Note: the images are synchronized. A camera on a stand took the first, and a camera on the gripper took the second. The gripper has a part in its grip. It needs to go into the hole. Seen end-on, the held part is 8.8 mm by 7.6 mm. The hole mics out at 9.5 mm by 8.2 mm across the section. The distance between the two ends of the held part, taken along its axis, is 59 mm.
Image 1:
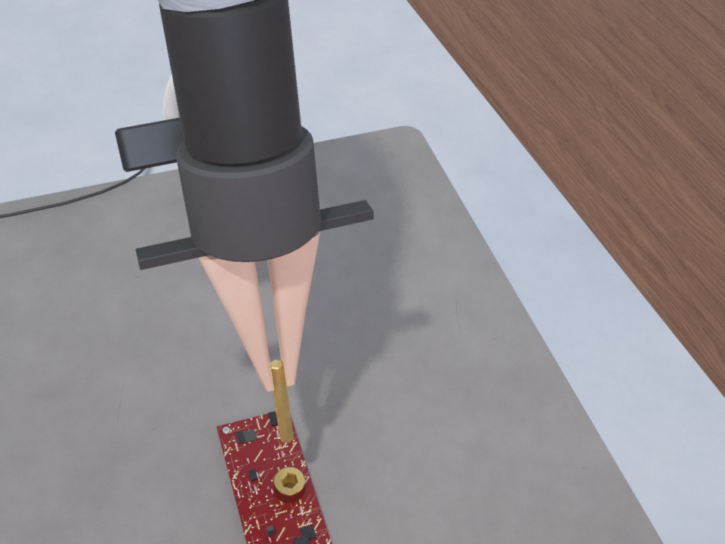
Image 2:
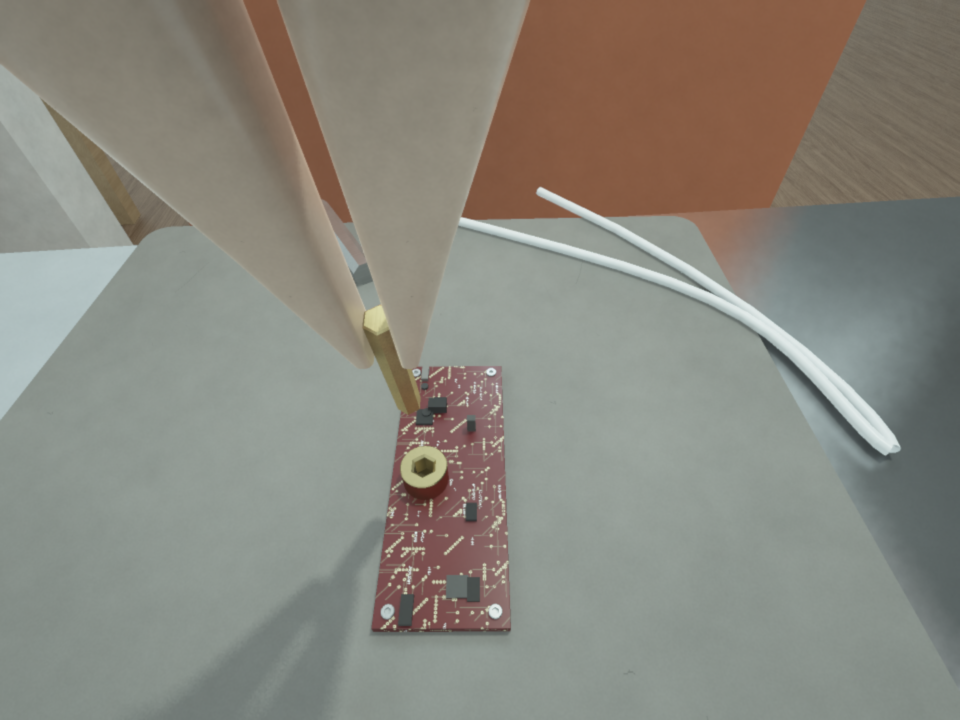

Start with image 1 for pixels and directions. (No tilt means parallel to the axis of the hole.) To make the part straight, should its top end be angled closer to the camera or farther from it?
It should be angled closer to the camera.
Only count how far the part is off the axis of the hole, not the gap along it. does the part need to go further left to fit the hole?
no
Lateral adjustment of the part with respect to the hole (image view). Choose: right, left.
Right
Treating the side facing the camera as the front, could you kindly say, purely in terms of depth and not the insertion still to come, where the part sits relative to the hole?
Behind it
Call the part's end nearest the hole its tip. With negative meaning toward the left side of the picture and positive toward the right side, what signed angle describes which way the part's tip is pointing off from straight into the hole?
+5°
